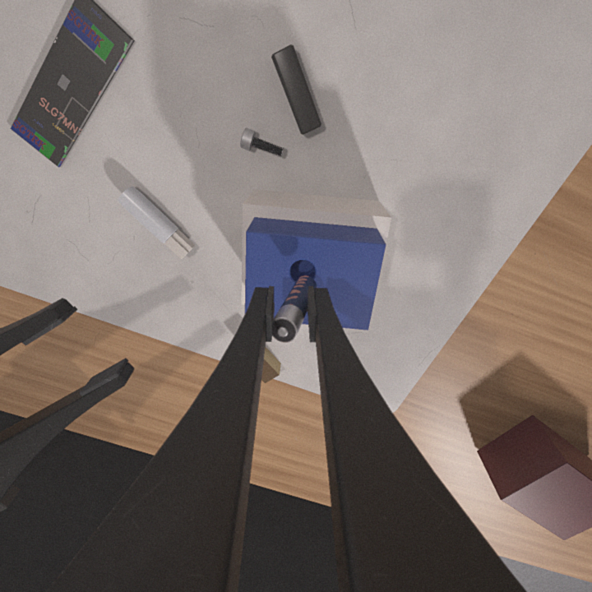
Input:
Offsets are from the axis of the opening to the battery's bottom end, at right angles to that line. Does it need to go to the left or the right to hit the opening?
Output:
left
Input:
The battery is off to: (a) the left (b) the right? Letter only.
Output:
b
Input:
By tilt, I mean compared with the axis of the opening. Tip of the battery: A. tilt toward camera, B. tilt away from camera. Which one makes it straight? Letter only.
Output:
A
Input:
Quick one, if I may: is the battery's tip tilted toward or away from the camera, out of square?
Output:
Away
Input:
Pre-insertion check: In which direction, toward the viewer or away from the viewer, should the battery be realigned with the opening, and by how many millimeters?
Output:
Toward the viewer, 2.8 mm
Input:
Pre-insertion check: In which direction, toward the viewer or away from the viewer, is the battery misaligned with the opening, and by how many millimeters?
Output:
Away from the viewer, 2.8 mm
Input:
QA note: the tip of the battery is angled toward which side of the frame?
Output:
Right
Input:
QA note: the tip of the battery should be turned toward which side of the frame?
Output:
Left
